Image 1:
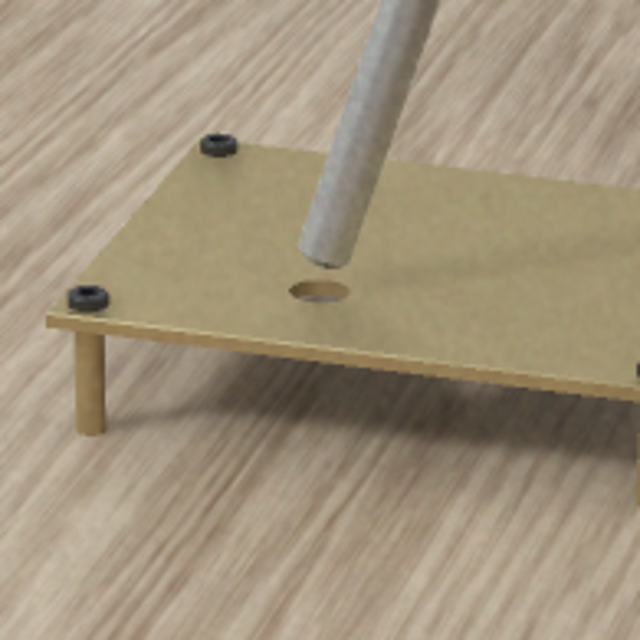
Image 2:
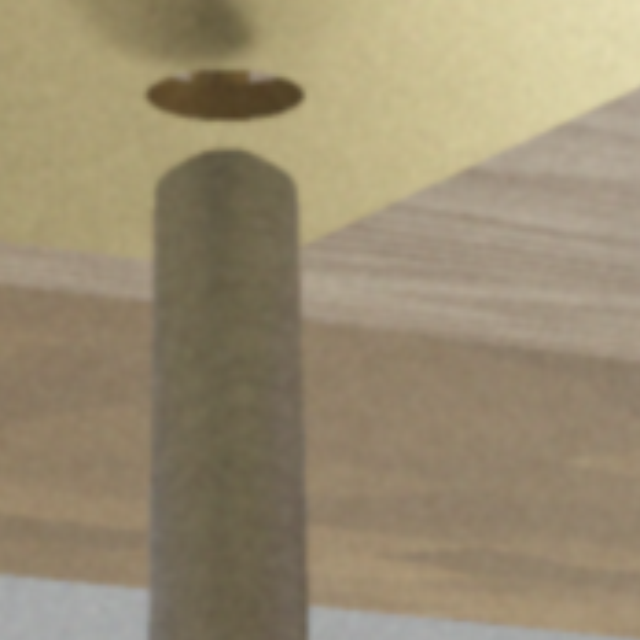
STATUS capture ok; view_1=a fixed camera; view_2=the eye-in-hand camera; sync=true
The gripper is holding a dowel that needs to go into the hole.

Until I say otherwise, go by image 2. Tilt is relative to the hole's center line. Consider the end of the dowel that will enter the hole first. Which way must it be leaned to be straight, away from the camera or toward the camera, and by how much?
Toward the camera, 18°
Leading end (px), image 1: (320, 261)
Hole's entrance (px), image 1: (319, 291)
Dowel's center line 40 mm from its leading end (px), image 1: (399, 33)
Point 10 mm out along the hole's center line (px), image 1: (320, 234)
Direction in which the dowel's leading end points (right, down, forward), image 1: [-0.34, 0.83, 0.44]
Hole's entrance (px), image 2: (225, 96)
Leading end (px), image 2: (226, 177)
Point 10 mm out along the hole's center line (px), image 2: (225, 250)
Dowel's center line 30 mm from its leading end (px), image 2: (228, 621)
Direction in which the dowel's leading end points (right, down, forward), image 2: [-0.01, -0.89, 0.45]
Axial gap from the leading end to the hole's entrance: 5.3 mm
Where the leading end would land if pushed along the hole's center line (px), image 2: (226, 95)
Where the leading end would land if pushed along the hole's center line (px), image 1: (320, 291)
